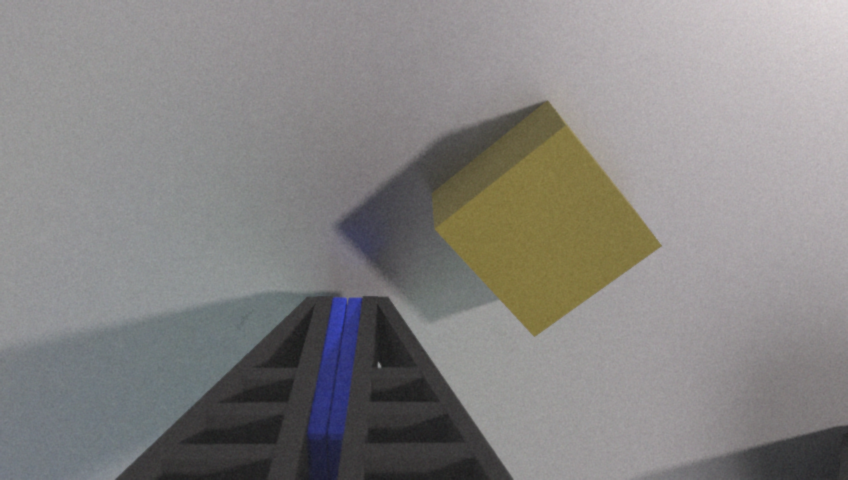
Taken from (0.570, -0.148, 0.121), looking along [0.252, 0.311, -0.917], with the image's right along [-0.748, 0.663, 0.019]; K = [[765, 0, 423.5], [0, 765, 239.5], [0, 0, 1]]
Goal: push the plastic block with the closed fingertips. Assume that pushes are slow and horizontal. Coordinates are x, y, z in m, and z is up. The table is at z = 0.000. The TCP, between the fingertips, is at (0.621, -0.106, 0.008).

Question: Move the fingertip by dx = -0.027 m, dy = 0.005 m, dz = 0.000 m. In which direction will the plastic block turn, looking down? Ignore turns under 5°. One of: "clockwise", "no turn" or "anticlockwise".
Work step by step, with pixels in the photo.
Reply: The push goes from (348, 324) to (488, 245).
In the photo, it goes mostly right.
The center of mass is at (541, 218).
The push's line passes through the center of mass.
Pushing right, through the center of mass, slides it with almost no turn.
Answer: no turn

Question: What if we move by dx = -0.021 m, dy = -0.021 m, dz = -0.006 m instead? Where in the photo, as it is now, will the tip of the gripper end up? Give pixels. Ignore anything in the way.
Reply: (355, 144)
